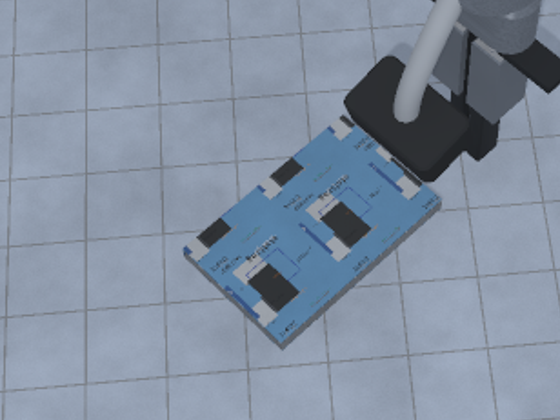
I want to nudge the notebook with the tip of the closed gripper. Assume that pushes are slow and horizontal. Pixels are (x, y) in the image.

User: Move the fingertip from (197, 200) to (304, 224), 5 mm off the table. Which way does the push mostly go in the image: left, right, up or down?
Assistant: right

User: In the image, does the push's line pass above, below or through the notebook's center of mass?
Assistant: Through it

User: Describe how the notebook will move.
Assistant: It slides along with almost no turn.
